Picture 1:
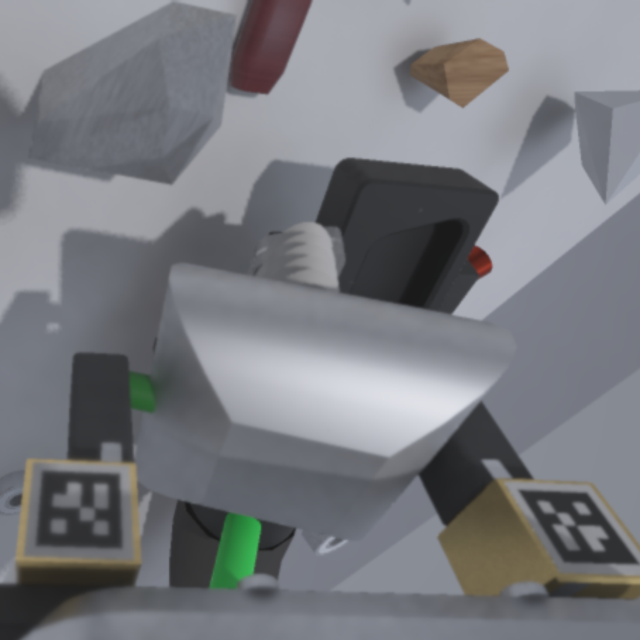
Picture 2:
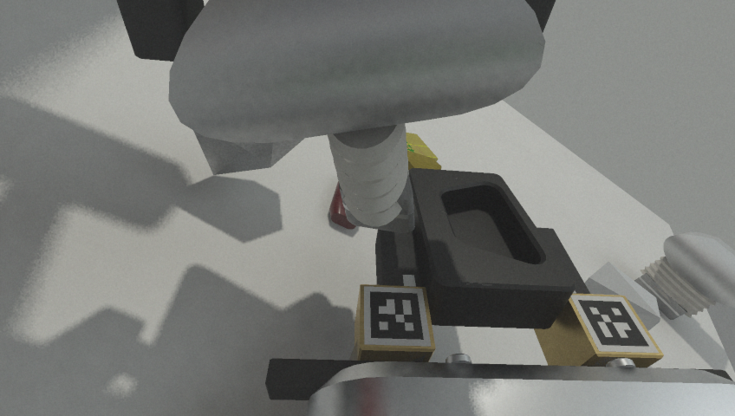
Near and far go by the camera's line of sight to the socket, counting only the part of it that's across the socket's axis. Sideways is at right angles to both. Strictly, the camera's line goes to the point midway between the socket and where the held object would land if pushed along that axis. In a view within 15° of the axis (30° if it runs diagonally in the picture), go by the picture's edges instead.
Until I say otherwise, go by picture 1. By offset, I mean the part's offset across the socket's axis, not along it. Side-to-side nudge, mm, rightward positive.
22.0 mm

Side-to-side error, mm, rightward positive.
-22.0 mm

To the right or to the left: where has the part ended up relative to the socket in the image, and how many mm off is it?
To the left, 22.0 mm

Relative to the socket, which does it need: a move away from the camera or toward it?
away

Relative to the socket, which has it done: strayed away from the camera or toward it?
toward

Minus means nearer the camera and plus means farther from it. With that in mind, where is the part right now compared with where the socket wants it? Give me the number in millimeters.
-25.7 mm

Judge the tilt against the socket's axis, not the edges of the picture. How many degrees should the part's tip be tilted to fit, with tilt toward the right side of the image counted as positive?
-14°
